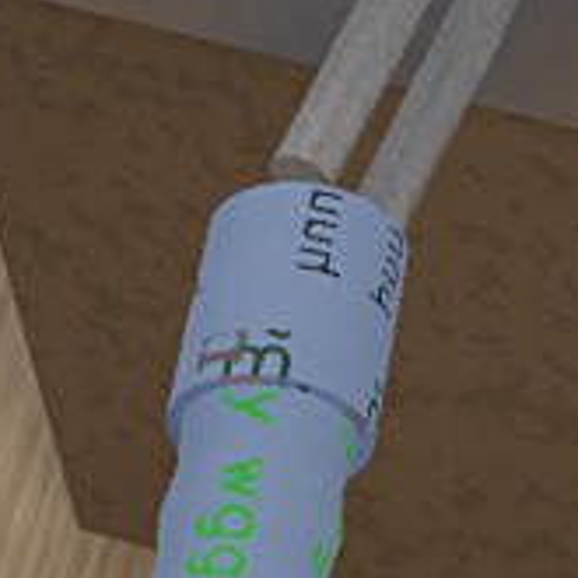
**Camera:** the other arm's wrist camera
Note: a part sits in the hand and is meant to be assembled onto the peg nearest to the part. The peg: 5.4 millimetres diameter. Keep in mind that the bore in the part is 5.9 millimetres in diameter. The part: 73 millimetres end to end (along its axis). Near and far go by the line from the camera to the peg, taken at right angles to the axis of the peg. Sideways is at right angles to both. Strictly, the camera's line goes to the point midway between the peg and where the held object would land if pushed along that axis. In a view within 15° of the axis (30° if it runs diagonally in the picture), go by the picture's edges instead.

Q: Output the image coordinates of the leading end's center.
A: (309, 239)

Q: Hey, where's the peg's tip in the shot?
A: (300, 177)

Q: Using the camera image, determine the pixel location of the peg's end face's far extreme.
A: (292, 193)

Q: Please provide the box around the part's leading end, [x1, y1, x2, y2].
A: [209, 179, 407, 297]

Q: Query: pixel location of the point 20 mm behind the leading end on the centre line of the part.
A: (265, 452)

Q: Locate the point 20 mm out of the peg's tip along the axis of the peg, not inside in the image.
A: (197, 373)

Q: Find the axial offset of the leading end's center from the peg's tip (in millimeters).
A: 5

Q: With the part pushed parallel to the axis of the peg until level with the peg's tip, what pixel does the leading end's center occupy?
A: (335, 189)

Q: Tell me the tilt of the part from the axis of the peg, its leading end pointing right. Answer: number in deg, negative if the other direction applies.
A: -13.1

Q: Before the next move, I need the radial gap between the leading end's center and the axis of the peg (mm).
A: 3
